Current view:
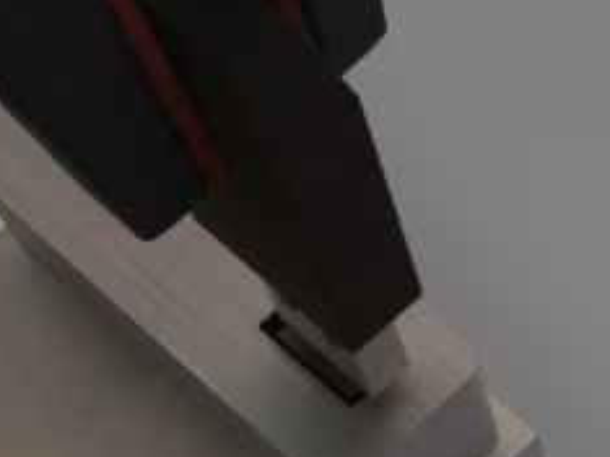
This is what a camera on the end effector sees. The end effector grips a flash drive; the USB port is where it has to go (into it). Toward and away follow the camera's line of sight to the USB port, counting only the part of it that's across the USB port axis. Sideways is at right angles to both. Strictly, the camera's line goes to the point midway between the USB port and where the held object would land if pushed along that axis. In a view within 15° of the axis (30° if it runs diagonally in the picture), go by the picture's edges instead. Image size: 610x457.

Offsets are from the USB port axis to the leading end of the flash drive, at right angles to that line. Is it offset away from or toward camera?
Toward
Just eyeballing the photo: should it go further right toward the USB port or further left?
It should go further left.
